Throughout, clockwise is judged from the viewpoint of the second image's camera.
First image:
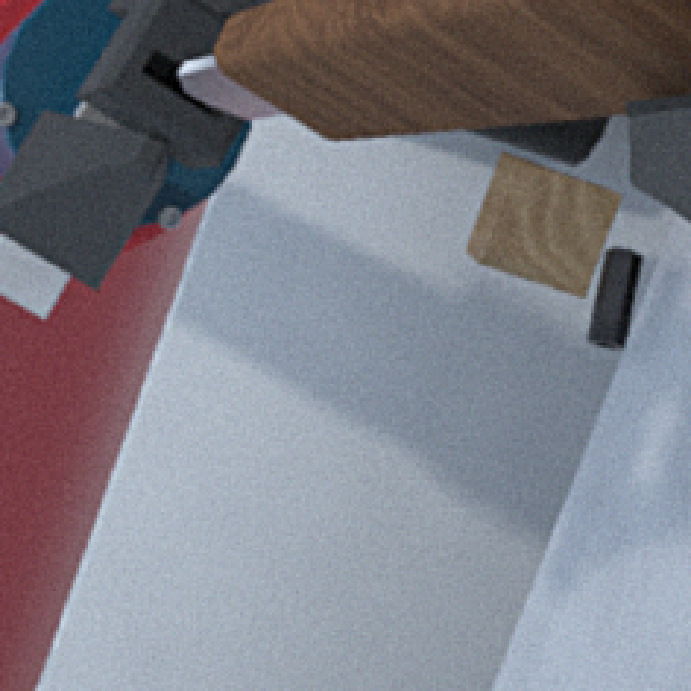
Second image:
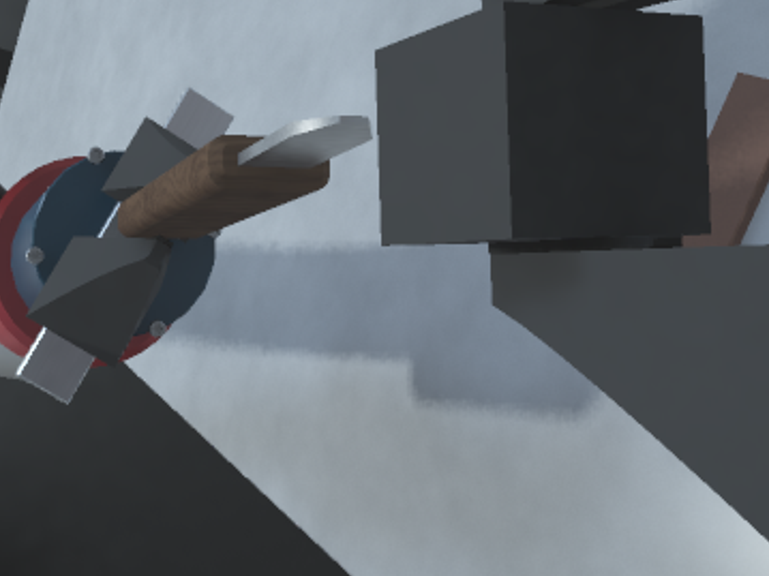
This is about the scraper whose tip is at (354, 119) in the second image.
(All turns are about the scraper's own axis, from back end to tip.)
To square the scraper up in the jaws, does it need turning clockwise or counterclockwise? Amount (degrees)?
30.9 deg clockwise
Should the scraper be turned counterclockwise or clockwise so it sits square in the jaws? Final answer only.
clockwise
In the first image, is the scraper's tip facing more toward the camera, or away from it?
away
